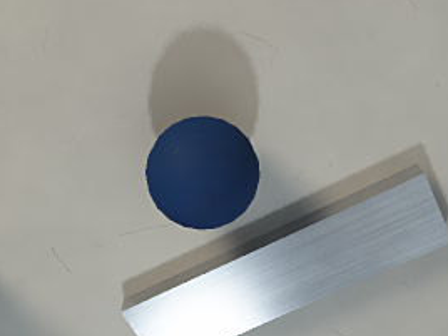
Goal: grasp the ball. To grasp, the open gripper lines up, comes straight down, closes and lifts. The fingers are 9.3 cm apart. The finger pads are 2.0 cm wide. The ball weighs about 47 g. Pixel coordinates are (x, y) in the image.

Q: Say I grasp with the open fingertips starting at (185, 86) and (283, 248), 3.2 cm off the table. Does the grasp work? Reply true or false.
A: true
